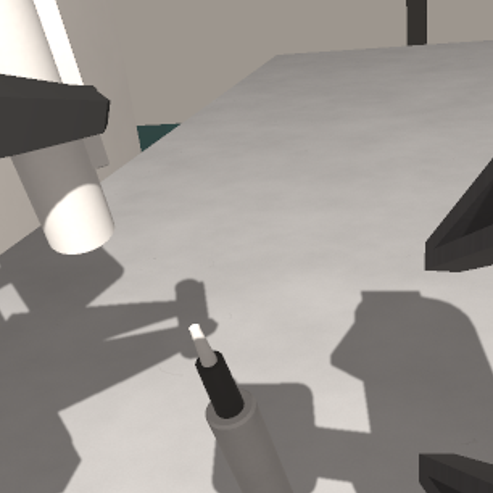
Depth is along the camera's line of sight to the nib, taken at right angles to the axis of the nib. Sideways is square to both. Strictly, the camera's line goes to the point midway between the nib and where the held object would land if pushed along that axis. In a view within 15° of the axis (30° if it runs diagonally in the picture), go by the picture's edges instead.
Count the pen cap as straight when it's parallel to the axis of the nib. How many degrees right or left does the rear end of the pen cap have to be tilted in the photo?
5° left.

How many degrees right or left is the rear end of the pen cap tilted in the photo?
5° right.

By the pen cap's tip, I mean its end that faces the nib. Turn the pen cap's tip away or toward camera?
toward

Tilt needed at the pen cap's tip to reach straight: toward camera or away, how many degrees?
Toward, 6°

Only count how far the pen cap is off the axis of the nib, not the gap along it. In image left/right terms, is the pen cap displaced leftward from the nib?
Yes
